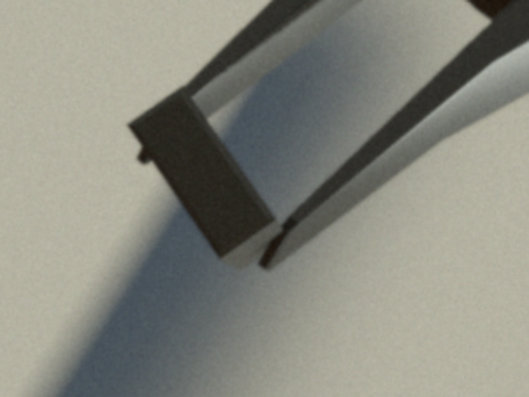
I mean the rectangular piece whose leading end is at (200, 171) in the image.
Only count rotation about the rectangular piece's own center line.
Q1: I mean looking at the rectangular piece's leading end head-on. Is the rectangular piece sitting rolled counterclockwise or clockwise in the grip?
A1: clockwise
